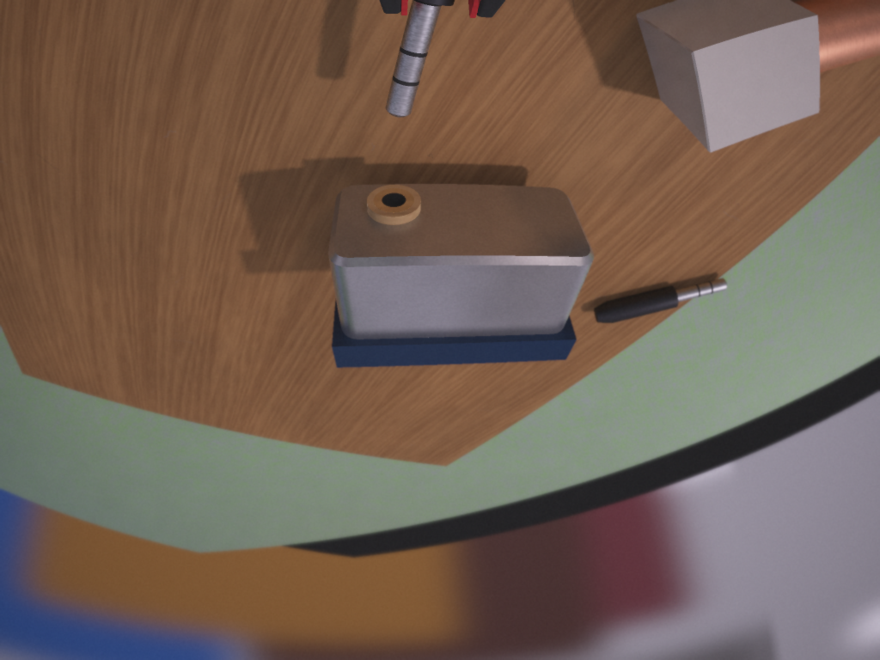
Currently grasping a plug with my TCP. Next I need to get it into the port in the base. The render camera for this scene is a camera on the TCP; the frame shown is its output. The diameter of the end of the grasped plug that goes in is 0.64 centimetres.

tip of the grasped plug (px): (397, 113)
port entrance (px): (393, 199)
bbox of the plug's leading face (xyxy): [388, 109, 406, 117]
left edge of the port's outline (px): (381, 200)
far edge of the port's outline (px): (393, 192)
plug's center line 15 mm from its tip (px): (411, 58)
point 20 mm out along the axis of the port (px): (393, 138)
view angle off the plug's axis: 64°
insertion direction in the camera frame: [-0.06, 0.59, 0.80]
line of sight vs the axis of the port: 53°
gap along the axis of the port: 27.1 mm
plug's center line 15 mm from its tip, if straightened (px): (398, 56)
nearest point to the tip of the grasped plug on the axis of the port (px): (393, 113)
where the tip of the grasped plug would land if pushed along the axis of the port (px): (397, 199)
